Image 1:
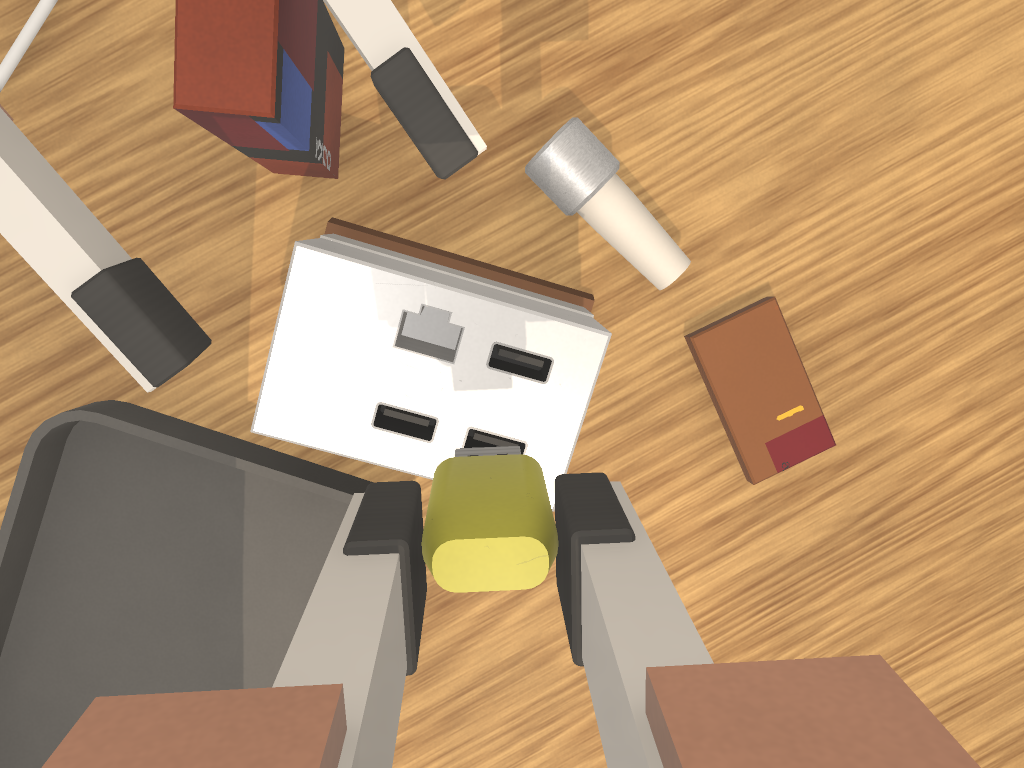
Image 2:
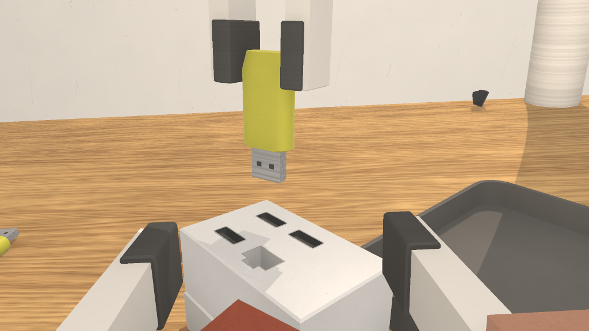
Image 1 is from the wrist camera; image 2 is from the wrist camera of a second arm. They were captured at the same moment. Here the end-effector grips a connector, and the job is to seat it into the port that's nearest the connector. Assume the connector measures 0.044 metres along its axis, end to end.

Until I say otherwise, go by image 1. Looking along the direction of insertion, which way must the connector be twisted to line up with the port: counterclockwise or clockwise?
clockwise
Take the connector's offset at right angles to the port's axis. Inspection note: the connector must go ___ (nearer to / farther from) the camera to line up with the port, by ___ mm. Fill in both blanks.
Farther from, 3.6 mm
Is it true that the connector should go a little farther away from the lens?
Yes
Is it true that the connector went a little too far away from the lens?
No
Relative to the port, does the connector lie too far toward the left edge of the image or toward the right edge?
It lies too far toward the left edge.
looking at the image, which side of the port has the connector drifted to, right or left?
left
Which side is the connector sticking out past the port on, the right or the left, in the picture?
left
